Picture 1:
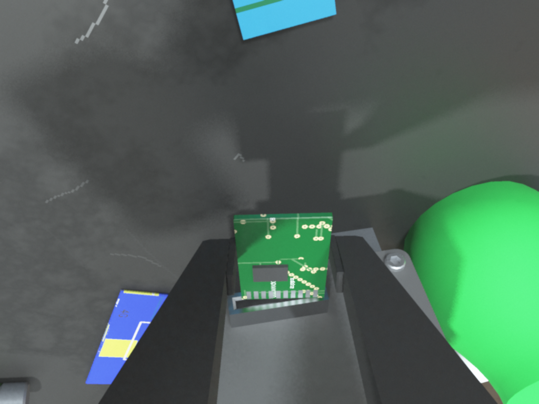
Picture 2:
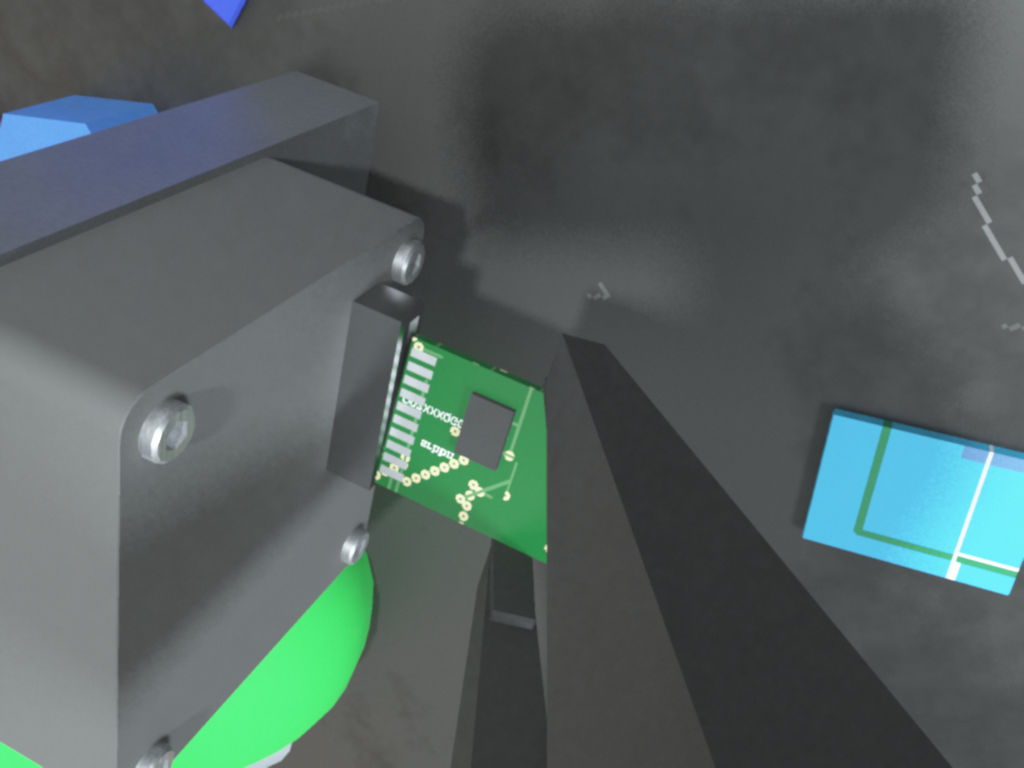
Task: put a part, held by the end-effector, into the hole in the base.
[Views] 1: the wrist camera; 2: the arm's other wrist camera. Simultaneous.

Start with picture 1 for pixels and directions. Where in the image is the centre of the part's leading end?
[282, 296]

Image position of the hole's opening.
[277, 296]

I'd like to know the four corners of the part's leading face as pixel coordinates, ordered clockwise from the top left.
[242, 294], [323, 292], [324, 297], [241, 299]

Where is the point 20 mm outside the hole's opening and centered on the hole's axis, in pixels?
[277, 252]

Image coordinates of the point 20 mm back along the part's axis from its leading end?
[282, 252]

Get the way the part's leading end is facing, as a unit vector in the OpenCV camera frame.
[0.02, 0.68, 0.73]

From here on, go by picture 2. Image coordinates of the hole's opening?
[396, 400]

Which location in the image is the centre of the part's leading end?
[395, 409]

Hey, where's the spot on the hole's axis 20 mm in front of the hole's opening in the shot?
[531, 461]

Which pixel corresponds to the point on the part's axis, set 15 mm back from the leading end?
[495, 455]

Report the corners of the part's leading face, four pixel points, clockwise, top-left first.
[412, 336], [417, 333], [379, 477], [373, 481]

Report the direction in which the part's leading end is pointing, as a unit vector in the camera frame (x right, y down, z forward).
[-0.90, -0.39, 0.22]

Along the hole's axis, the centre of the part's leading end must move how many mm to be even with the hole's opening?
0 mm

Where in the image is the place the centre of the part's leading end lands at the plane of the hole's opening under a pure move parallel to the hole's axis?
[394, 409]

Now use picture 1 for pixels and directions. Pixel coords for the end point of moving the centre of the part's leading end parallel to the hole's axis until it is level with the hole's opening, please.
[282, 296]

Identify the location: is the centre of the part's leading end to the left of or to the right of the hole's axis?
Right

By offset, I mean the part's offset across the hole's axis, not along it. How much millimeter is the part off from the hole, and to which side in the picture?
1 mm to the right

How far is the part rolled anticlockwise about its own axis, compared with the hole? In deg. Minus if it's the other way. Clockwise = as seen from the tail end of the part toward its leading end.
-9

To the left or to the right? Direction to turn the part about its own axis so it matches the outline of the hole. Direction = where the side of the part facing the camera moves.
Right

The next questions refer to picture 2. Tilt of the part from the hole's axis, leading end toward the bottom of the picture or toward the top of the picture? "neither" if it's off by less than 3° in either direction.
neither

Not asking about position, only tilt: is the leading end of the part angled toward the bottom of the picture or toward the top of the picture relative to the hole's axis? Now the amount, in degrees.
0°
